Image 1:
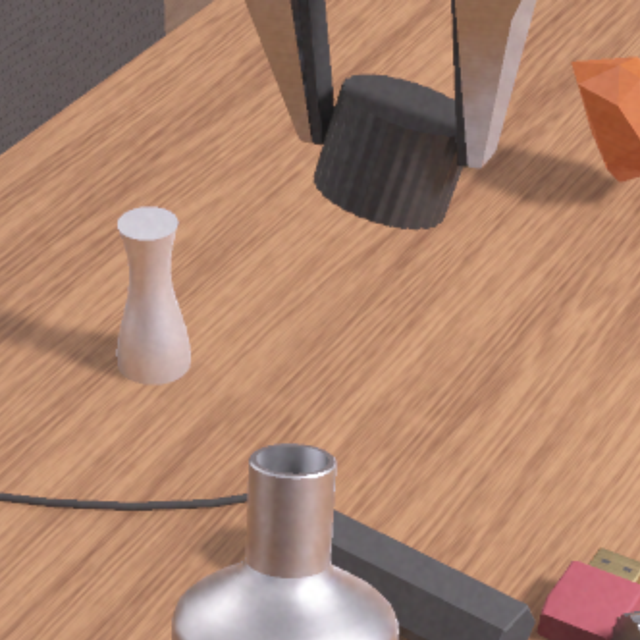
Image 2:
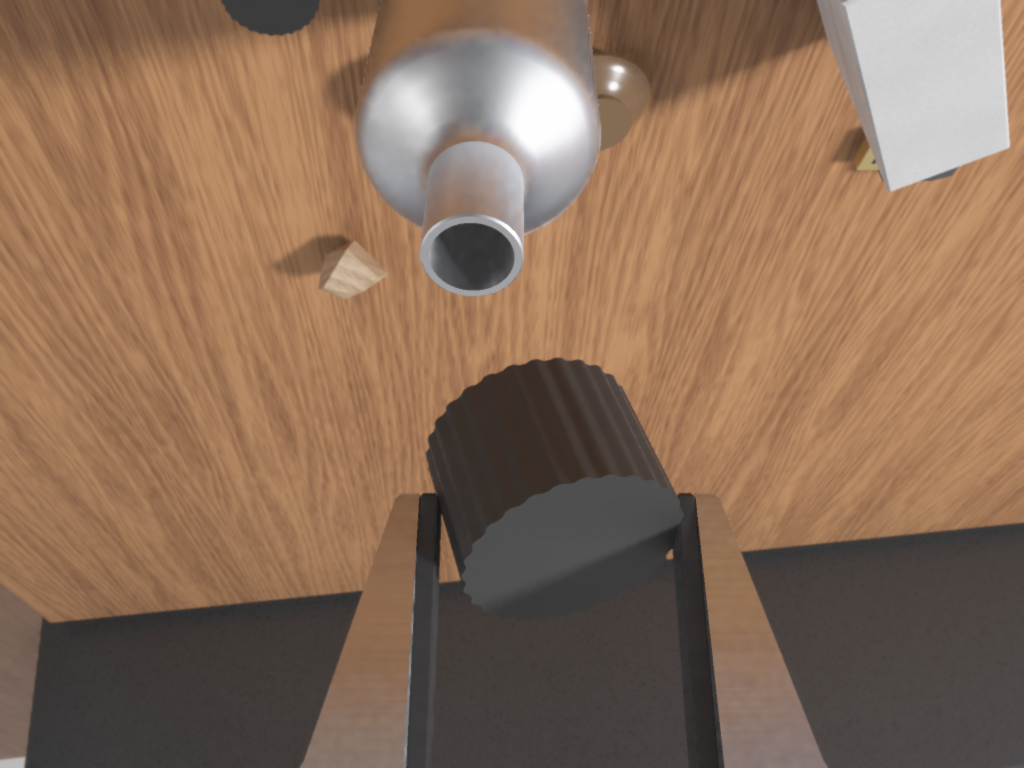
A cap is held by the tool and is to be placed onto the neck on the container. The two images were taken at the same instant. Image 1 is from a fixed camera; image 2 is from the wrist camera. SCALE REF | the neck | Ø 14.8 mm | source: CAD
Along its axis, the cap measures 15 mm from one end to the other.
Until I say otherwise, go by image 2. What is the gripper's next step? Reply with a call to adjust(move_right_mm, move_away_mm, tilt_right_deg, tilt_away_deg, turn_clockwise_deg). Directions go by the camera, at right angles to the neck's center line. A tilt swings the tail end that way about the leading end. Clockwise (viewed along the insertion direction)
adjust(-7.3, 10.5, -16, 0, 0)
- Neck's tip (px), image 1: [292, 459]
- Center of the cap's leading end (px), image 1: [378, 196]
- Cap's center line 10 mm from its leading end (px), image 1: [399, 136]
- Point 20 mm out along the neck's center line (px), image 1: [298, 344]
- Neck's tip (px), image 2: [471, 257]
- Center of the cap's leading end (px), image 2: [528, 435]
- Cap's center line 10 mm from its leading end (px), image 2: [557, 509]
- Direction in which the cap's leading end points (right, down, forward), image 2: [-0.28, -0.68, 0.68]
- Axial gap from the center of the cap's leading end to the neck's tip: 4.28 cm
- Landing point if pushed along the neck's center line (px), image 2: [526, 197]
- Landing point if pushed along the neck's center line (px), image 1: [361, 449]

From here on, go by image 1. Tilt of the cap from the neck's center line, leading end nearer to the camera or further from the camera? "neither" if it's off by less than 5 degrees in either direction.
Further
